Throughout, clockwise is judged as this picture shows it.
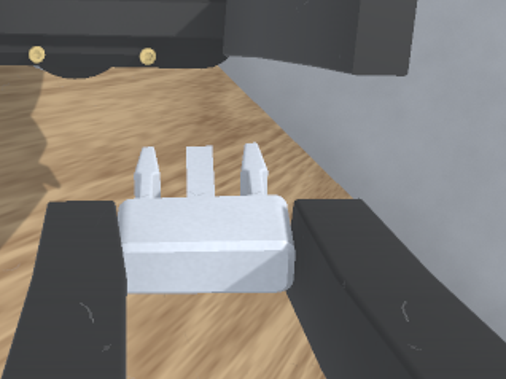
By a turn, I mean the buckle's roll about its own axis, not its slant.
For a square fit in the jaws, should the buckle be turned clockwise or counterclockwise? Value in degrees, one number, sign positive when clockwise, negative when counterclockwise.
5
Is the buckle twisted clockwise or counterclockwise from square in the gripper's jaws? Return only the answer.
Counterclockwise
